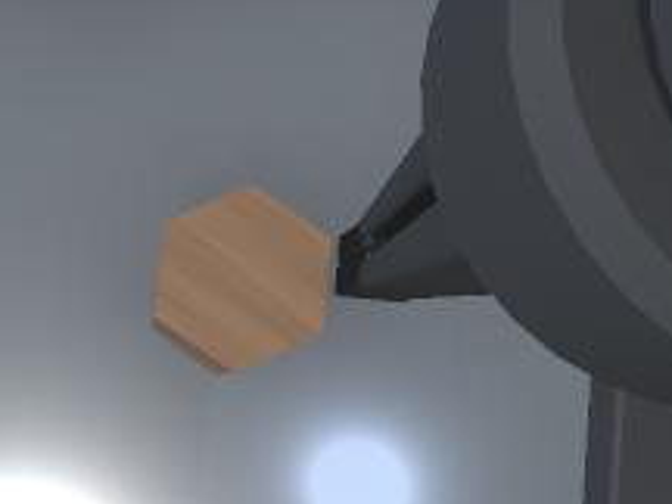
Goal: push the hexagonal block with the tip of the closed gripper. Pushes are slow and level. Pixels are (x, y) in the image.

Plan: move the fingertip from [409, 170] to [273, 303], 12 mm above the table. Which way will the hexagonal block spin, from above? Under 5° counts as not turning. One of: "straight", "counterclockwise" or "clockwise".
clockwise
